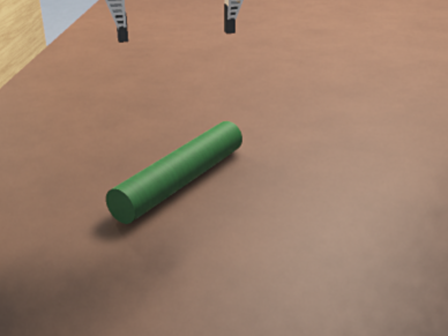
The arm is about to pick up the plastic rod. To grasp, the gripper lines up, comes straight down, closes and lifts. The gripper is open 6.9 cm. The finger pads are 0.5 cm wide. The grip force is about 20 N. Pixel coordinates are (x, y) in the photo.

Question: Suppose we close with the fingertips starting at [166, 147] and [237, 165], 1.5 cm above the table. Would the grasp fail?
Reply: No.
